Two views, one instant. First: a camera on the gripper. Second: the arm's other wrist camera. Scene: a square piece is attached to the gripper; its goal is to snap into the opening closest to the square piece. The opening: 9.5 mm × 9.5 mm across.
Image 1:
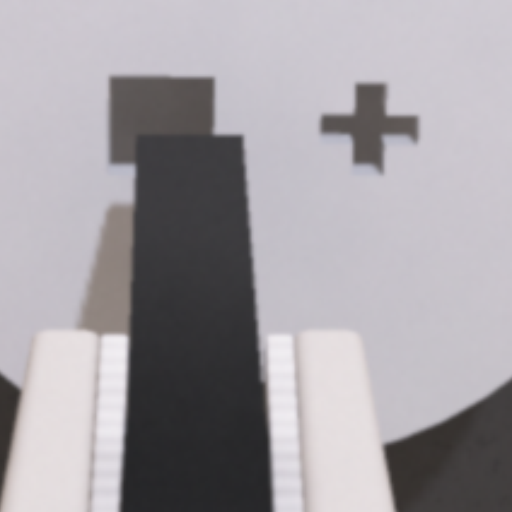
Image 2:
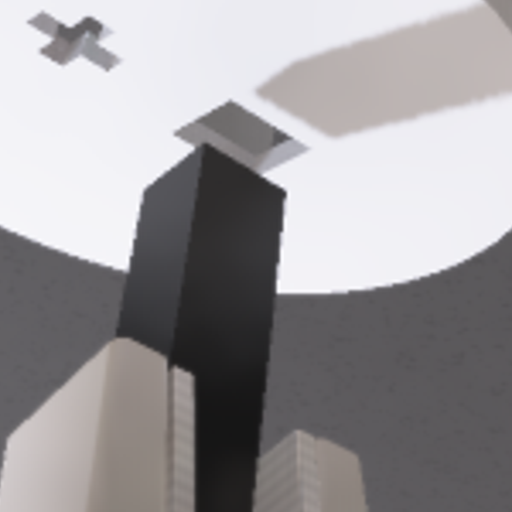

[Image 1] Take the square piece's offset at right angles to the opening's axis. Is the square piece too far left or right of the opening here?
right

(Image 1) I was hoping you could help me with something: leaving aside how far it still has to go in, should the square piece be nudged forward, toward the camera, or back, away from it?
forward

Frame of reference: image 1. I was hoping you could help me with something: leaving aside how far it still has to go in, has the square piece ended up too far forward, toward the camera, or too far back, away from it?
back

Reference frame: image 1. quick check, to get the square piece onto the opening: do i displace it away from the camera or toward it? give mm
toward the camera, 2.0 mm

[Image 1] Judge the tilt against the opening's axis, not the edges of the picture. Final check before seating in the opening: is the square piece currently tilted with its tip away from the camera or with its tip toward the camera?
It is tilted with its tip 11.3° toward the camera.

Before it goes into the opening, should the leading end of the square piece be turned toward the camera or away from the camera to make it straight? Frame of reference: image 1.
away
